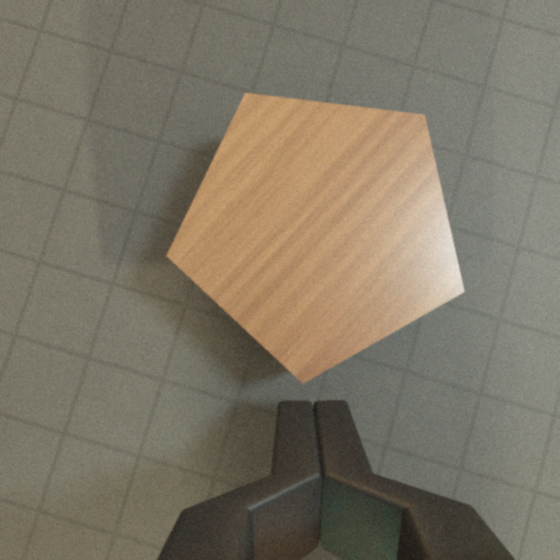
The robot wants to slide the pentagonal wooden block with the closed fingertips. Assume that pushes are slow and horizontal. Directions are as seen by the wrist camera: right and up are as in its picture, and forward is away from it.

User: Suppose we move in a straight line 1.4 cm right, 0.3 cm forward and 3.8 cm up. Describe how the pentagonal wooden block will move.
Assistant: It slides, and turns counterclockwise by about 15° (seen from above).

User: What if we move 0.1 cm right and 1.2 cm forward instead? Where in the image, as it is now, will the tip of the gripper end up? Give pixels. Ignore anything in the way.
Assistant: (312, 423)

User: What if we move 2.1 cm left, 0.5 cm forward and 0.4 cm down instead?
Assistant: (236, 442)

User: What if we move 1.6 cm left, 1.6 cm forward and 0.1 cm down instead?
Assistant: (255, 420)
